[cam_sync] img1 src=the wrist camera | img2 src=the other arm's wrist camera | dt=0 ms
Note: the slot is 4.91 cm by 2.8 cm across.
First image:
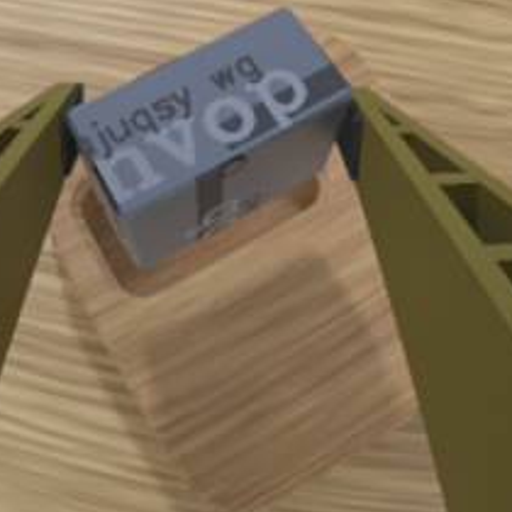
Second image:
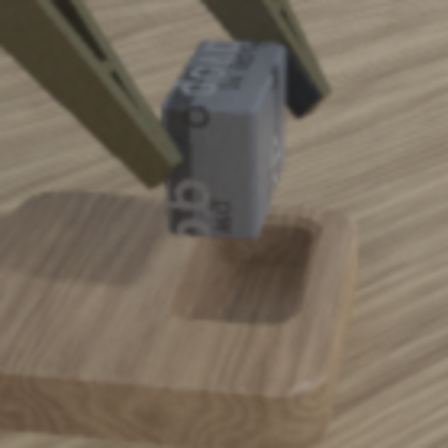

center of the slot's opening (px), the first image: [201, 194]
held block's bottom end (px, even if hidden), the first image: [210, 177]
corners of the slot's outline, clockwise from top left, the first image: [70, 193], [263, 94], [331, 192], [130, 305]
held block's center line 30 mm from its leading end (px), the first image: [211, 104]
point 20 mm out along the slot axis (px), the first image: [200, 158]
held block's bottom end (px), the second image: [229, 197]
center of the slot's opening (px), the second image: [245, 263]
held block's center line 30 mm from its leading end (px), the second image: [226, 75]
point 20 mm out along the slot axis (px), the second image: [244, 188]
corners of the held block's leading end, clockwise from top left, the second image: [206, 159], [282, 164], [254, 240], [170, 234]
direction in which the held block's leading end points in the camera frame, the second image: [-0.02, 0.86, 0.51]
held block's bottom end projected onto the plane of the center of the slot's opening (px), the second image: [230, 262]
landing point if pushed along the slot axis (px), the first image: [209, 207]
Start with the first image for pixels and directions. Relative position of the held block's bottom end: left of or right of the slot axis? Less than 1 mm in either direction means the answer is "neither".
right
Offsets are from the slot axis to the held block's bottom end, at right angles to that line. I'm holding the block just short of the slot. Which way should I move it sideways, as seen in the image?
Left.
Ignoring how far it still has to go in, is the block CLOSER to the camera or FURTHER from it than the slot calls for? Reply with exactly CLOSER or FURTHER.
CLOSER
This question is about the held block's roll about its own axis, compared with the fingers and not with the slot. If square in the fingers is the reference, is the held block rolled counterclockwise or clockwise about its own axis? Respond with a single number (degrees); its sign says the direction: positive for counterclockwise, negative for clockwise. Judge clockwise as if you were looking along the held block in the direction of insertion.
31
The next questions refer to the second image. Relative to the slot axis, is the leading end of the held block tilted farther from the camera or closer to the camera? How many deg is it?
0°
